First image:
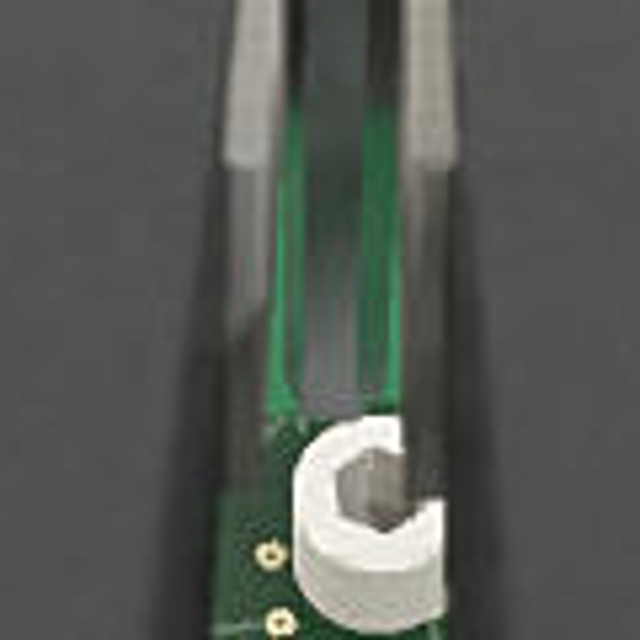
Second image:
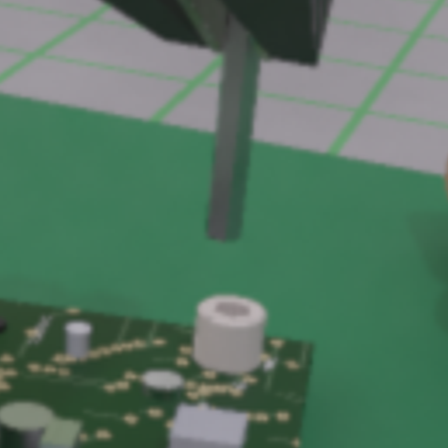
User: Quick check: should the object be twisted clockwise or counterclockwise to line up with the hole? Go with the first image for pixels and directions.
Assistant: clockwise

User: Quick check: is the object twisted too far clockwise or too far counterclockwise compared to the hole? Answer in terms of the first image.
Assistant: counterclockwise

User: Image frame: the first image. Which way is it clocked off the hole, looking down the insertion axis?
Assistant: Counterclockwise

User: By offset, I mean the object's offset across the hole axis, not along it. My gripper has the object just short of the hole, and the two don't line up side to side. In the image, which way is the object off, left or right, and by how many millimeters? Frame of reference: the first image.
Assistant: Left, 2.8 mm

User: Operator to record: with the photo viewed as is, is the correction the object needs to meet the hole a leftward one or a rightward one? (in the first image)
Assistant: Rightward

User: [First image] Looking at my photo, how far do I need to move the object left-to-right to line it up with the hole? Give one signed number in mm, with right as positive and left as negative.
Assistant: +2.8 mm
